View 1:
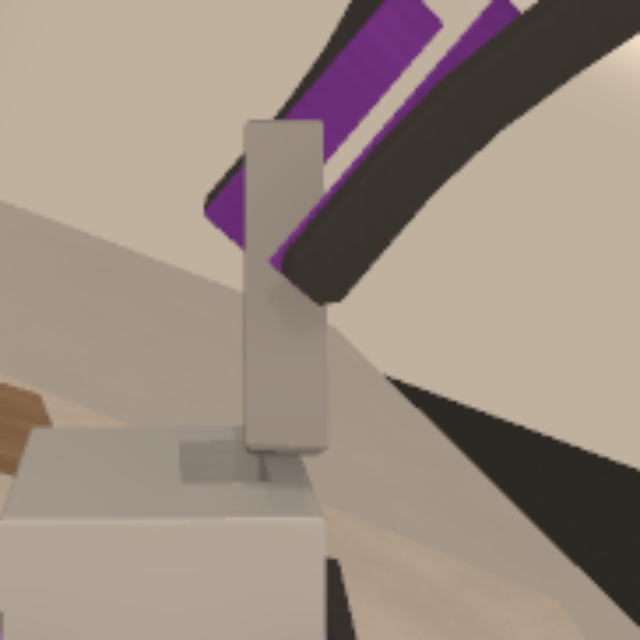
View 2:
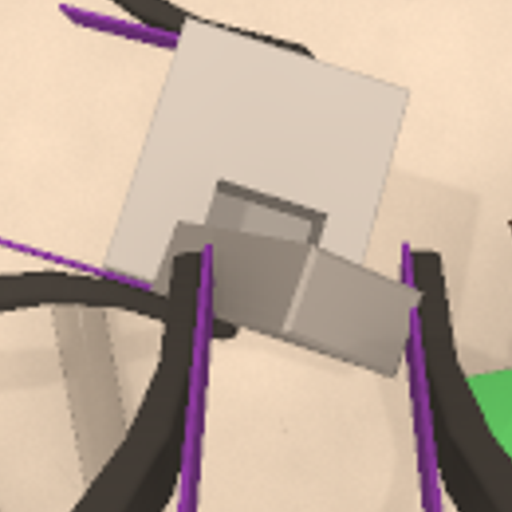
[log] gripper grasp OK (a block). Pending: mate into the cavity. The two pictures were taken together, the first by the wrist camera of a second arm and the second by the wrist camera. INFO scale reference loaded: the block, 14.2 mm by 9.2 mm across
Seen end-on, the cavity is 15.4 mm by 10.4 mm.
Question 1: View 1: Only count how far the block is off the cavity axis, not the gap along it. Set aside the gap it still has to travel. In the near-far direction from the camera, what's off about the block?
It's too near the camera.
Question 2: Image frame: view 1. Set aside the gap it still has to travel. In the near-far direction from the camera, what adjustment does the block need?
Move it farther from the camera.
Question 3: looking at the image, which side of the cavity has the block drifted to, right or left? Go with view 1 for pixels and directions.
right
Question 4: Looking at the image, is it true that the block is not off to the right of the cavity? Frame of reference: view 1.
No
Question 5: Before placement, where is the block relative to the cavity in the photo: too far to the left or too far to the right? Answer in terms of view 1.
It's too far to the right.
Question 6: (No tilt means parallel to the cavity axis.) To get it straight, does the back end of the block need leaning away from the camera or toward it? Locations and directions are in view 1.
Toward the camera
